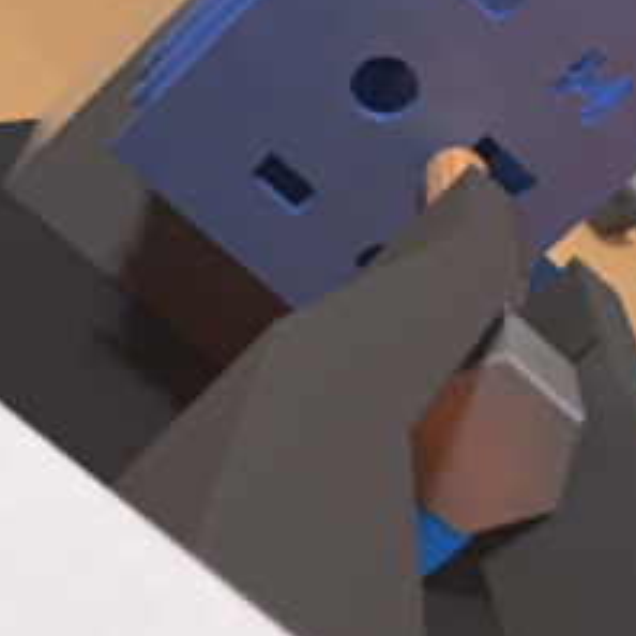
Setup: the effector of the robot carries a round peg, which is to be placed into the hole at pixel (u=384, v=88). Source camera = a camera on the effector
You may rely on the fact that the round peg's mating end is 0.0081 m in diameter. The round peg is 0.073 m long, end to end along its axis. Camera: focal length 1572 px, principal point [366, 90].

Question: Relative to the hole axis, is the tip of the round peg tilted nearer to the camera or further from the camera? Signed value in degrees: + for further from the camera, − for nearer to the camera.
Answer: +5.9
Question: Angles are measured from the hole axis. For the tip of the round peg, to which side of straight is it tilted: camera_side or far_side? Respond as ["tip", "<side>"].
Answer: ["tip", "far_side"]
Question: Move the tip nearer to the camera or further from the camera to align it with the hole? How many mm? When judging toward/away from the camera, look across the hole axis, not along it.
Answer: nearer, 12.2 mm
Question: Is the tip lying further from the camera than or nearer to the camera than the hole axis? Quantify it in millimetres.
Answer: further, 12.2 mm
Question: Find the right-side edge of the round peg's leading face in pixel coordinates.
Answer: [487, 176]
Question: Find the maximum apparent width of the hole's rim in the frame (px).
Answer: 69 px
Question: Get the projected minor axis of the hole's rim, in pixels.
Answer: 64 px
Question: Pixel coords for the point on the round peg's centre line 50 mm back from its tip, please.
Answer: [471, 336]
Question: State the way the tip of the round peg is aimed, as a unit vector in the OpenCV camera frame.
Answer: [0.02, -0.26, 0.97]
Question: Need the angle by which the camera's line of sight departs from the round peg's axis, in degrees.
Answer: 18.1°
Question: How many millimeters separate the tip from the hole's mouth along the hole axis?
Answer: 1.6 mm
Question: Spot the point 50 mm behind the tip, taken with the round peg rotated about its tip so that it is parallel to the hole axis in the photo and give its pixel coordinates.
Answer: [476, 384]
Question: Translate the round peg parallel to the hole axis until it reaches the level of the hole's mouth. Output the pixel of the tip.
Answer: [455, 173]
